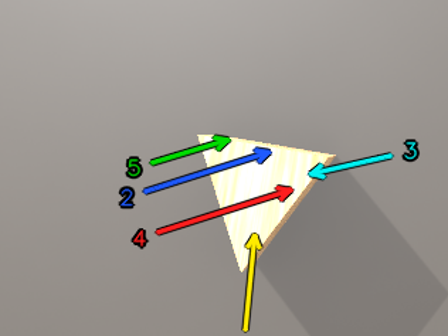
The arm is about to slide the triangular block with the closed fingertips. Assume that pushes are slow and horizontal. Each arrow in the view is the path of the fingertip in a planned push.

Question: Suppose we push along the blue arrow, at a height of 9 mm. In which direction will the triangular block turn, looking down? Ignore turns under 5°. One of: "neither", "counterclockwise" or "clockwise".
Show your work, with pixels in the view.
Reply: The push goes from [145, 191] to [268, 152].
In the view, it goes mostly right.
The center of mass is at [262, 186].
The push's line passes above the center of mass.
Pushing right, above the center of mass, turns it clockwise.
Answer: clockwise
